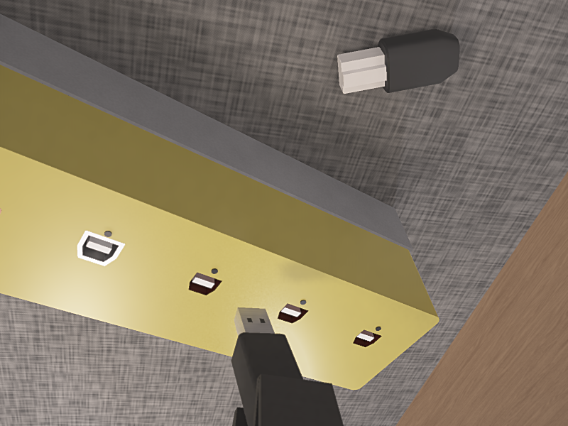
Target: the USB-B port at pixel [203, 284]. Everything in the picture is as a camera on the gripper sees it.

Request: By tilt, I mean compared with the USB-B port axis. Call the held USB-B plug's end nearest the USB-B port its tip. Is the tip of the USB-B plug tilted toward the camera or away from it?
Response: away

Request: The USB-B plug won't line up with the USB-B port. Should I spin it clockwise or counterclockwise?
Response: Spin it 16.0° clockwise.

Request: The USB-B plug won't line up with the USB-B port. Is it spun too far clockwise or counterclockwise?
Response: It's spun 16.0° too far counterclockwise.

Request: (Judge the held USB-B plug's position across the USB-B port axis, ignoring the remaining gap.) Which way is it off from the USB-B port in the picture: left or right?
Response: Right

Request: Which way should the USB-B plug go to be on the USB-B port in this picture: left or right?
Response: left

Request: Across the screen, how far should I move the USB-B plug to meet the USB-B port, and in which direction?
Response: 12 mm to the left

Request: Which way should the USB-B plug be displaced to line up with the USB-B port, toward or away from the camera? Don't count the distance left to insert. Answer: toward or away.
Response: away

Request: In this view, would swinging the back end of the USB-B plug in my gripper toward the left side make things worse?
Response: No
